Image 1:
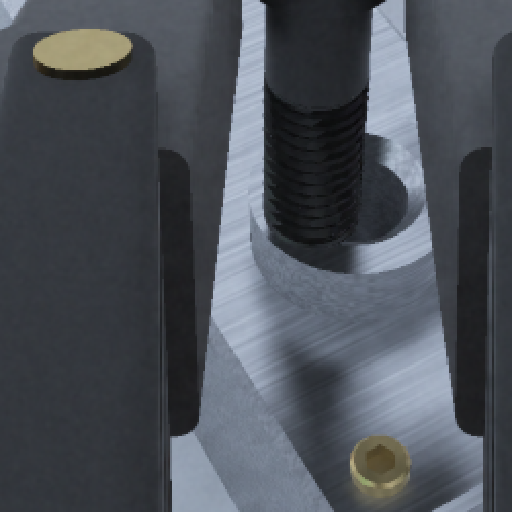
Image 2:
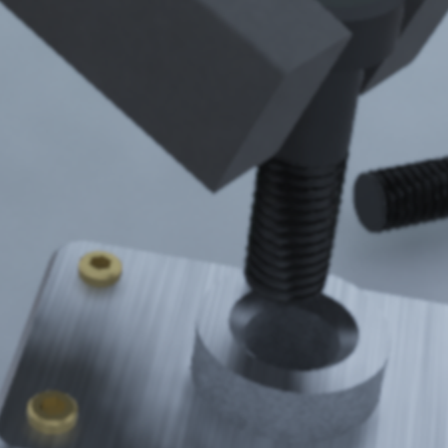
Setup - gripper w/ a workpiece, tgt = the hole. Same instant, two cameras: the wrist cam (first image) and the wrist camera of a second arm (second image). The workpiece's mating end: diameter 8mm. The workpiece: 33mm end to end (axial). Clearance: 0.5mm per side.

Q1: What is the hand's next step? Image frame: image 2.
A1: Move the workpiece 2 mm right and 5 mm toward the camera. Then slide it straight in.
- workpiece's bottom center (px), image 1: [311, 213]
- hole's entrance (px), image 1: [354, 186]
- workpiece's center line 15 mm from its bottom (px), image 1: [316, 81]
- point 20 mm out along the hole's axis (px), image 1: [356, 10]
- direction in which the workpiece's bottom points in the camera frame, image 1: [-0.01, 0.80, 0.60]
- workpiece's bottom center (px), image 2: [284, 278]
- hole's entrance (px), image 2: [293, 326]
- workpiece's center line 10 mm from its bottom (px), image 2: [297, 193]
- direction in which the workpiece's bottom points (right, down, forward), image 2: [-0.02, 0.78, 0.63]
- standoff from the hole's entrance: 1 mm
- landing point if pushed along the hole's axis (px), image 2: [282, 289]
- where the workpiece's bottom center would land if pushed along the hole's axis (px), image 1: [311, 224]
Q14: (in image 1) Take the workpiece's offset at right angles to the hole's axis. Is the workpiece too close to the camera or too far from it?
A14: Too close
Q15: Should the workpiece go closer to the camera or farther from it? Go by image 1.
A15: Farther
